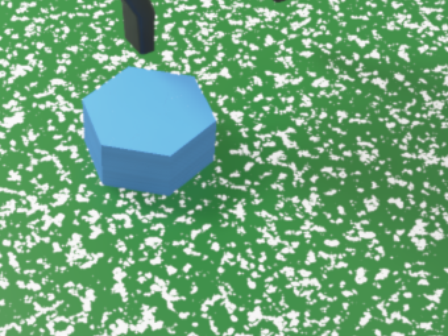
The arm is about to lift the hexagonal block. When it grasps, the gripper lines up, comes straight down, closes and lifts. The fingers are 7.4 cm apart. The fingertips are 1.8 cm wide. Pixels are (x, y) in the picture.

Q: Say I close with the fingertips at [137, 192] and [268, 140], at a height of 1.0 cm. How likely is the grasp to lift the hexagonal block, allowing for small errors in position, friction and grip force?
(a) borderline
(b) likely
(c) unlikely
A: c
